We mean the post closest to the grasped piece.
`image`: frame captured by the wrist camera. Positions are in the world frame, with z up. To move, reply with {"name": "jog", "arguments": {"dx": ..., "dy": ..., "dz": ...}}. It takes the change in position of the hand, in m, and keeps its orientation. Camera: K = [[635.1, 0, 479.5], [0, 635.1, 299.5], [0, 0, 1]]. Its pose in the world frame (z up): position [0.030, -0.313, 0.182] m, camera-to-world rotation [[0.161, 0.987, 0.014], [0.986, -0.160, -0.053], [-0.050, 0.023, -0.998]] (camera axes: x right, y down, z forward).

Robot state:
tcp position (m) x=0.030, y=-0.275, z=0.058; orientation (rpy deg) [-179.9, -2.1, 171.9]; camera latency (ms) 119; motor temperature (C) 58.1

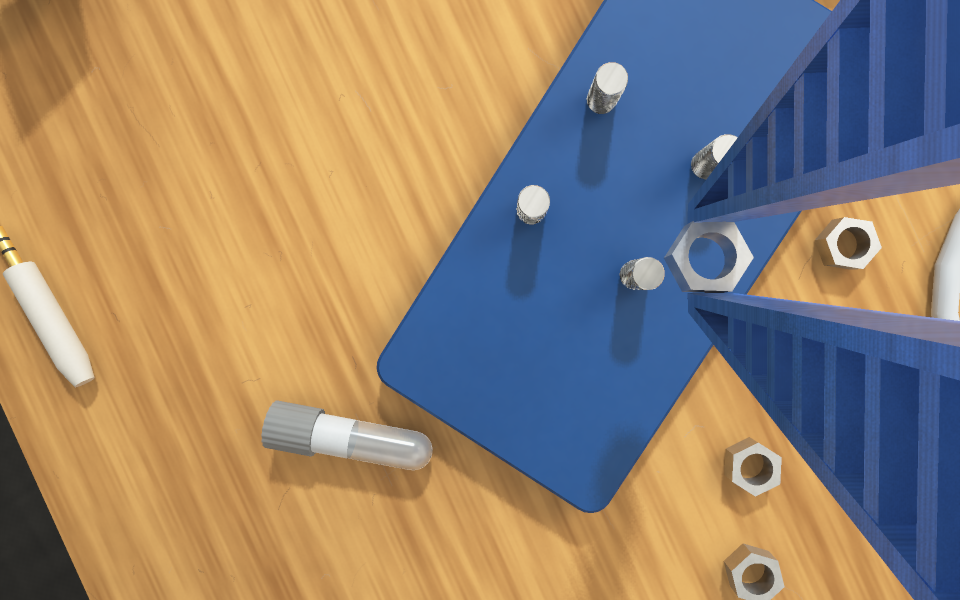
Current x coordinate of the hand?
0.030
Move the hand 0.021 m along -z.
{"name": "jog", "arguments": {"dx": 0.000, "dy": 0.000, "dz": -0.021}}
